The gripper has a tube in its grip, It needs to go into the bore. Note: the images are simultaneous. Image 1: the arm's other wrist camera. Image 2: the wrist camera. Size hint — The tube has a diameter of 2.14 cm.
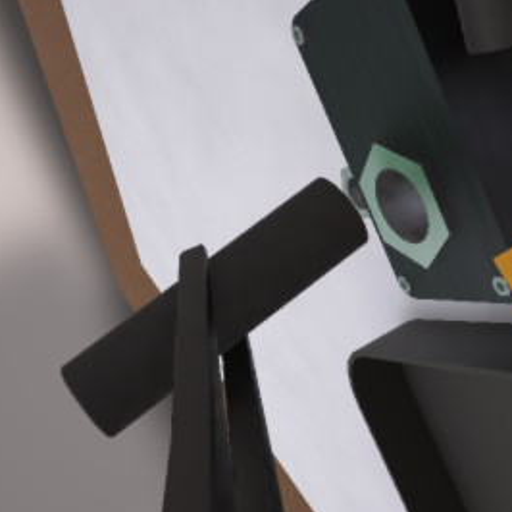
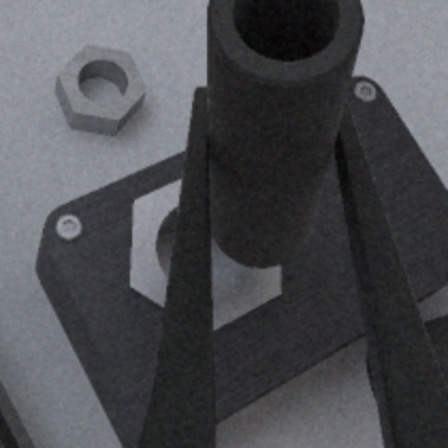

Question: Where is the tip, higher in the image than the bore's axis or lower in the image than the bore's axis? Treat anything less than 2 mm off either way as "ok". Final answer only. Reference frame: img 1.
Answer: higher

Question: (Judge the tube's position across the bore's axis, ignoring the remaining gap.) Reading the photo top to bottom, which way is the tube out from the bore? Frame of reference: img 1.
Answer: Toward the top

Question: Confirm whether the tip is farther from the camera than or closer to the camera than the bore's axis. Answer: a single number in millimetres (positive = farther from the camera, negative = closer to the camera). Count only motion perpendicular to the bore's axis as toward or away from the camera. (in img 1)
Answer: -3.9

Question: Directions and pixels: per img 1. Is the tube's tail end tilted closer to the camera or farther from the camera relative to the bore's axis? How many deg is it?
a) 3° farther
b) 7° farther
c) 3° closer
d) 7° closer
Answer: b

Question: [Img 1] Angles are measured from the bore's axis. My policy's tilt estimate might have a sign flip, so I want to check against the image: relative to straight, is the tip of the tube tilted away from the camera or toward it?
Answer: The tip is tilted toward the camera.

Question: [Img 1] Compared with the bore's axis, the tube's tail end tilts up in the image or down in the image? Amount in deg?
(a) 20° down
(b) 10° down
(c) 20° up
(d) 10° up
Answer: b
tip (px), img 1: x=340, y=210
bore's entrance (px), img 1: x=400, y=206
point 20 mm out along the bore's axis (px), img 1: x=341, y=236
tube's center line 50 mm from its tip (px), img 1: x=188, y=326
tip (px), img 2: x=261, y=217
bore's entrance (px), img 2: x=207, y=247
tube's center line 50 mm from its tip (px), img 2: x=274, y=113
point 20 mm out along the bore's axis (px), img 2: x=228, y=215
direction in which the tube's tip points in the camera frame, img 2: [-0.07, 0.47, 0.88]
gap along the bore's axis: 18.6 mm
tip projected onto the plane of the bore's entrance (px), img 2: x=240, y=246
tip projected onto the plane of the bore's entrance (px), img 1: x=397, y=182
